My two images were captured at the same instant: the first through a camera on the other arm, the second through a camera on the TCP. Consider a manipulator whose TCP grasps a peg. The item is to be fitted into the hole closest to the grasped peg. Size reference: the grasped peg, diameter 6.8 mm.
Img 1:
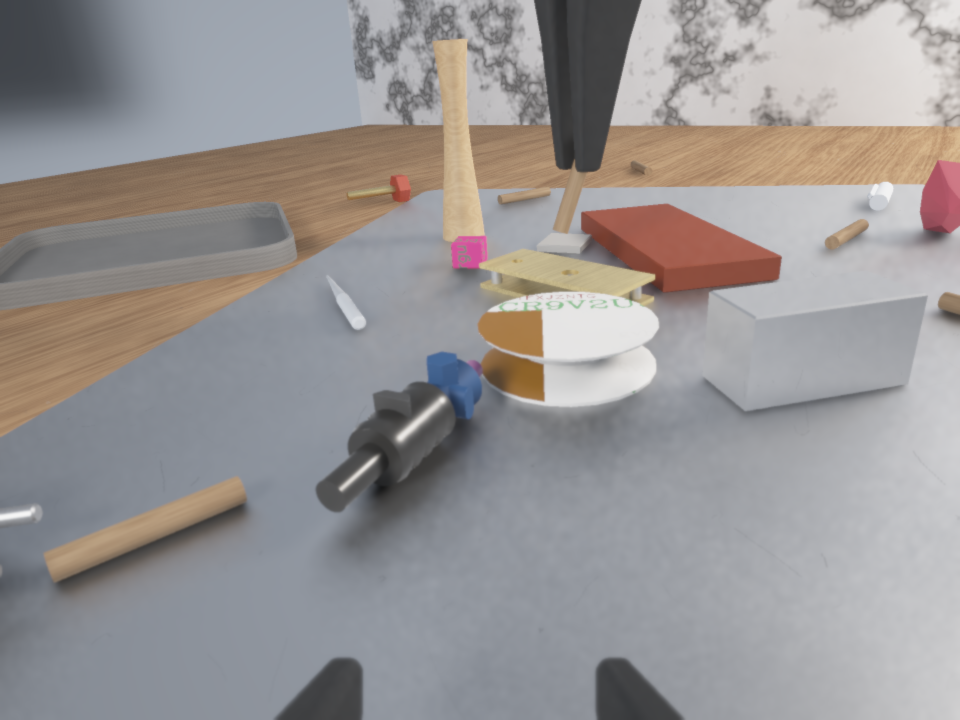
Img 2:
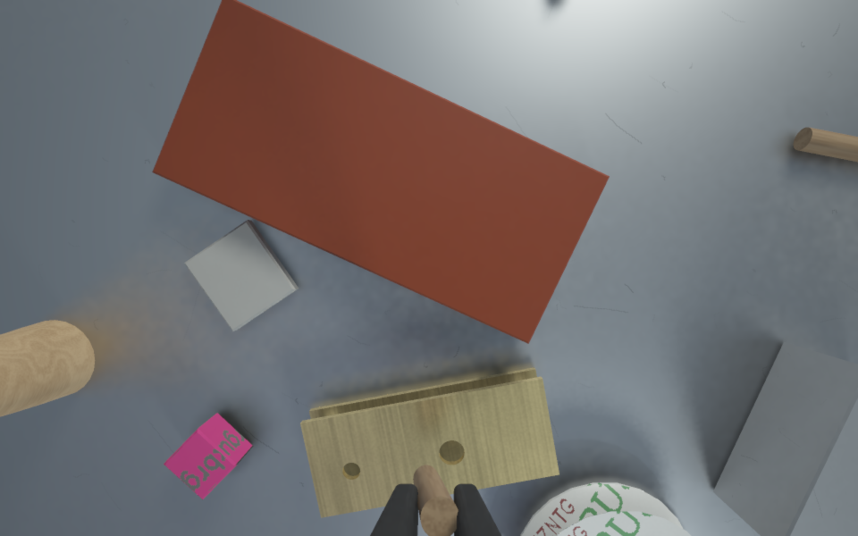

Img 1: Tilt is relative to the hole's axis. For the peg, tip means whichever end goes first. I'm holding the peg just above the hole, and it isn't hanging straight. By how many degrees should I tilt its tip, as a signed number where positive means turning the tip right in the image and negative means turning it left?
18°
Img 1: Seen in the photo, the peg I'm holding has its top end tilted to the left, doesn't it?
No
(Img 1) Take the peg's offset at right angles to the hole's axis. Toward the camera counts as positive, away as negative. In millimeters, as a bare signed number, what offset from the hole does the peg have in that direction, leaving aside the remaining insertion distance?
-6.2
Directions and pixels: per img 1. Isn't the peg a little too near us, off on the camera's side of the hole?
No
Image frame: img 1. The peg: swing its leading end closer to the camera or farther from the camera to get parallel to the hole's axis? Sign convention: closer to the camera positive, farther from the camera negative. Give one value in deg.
-10
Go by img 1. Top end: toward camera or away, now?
away
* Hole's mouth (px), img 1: [570, 272]
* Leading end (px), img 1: [560, 231]
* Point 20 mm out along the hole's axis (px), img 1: [569, 226]
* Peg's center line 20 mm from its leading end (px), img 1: [574, 185]
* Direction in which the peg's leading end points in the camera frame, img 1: [-0.28, 0.92, 0.27]
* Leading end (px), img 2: [426, 478]
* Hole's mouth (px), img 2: [451, 452]
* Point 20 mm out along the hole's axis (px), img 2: [454, 489]
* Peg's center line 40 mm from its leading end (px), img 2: [438, 514]
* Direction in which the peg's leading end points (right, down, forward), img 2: [-0.08, 0.27, 0.96]
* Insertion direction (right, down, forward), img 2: [0.00, -0.08, 1.00]
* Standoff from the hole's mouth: 16.3 mm
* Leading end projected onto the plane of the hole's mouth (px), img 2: [427, 449]
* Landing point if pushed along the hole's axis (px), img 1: [560, 268]
